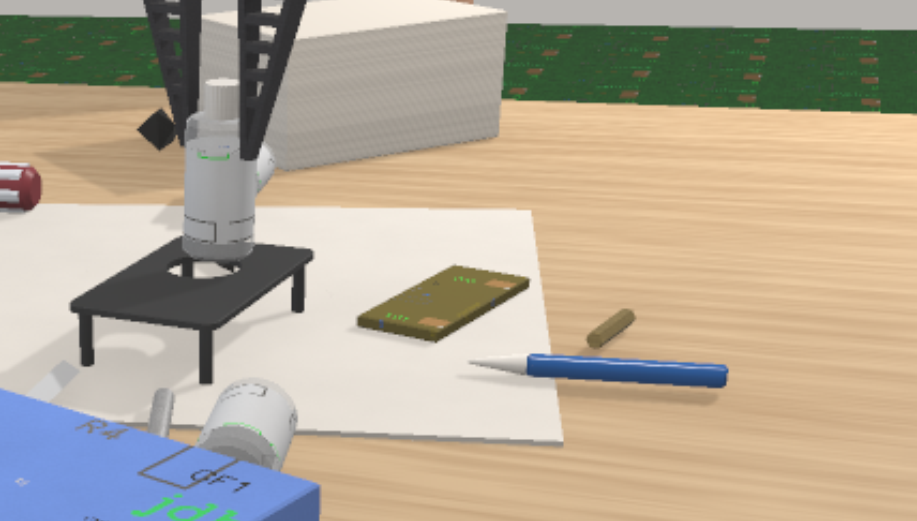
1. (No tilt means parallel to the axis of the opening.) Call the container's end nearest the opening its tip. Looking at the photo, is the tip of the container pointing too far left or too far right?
It's pointing too far left.
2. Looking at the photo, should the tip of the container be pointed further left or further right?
It should be pointed further right.
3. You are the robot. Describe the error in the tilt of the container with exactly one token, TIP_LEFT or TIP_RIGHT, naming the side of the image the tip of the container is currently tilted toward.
TIP_LEFT
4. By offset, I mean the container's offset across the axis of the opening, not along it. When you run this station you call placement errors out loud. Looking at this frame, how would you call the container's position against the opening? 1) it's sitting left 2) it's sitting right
2
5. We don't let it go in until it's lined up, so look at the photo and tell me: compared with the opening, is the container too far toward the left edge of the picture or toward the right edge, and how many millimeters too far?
Toward the right edge, 5.3 mm
